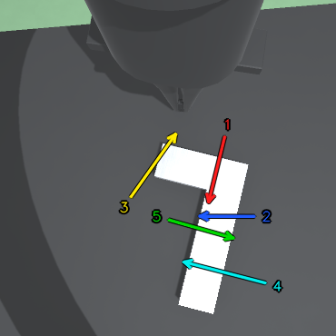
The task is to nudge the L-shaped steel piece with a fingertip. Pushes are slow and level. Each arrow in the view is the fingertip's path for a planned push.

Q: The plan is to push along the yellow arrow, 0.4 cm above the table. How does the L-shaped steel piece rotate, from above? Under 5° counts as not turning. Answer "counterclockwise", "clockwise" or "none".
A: clockwise
